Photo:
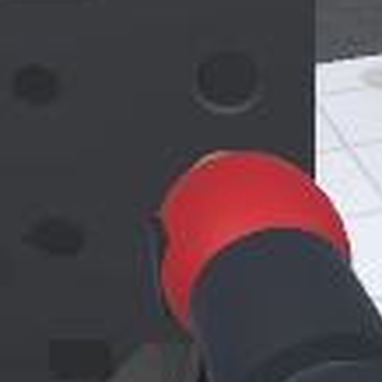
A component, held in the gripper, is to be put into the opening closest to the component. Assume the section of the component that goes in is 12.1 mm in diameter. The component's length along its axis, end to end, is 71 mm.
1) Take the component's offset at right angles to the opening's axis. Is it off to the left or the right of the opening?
left
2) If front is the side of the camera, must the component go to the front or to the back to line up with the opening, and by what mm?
To the front, 7.5 mm.
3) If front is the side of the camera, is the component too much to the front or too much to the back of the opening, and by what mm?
Too much to the back, 7.5 mm.
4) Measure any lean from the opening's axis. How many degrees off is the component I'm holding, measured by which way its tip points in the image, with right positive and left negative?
-11°
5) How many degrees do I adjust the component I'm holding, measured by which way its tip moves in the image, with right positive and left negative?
11°
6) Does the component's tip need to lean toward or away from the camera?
It needs to lean toward the camera.
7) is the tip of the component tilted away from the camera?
yes
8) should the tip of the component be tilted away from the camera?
no
